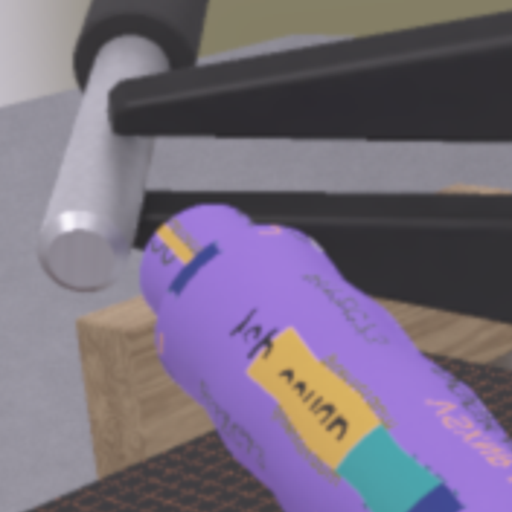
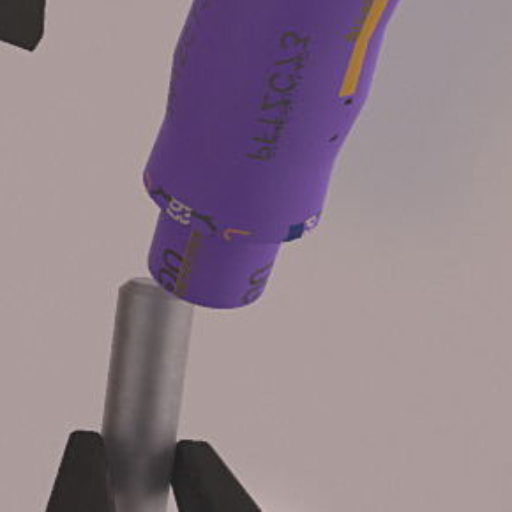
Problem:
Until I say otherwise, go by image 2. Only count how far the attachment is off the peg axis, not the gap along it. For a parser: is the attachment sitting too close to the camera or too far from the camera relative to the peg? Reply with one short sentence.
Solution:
It is too close to the camera.
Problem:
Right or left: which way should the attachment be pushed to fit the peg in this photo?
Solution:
It should be pushed to the left.
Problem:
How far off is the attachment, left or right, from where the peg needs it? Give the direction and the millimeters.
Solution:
6.2 mm right
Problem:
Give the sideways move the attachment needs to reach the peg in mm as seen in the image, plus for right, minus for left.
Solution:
-6.2 mm
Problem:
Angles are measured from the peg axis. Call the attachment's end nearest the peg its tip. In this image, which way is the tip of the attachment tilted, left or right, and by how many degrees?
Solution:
Left, 7.5 degrees
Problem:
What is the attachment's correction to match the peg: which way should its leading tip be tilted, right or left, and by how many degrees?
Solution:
Right, 7.5 degrees
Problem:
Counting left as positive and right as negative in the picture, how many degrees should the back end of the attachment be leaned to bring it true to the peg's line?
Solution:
7.5°
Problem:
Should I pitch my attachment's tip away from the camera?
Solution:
No.
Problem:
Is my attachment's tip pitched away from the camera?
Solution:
Yes.
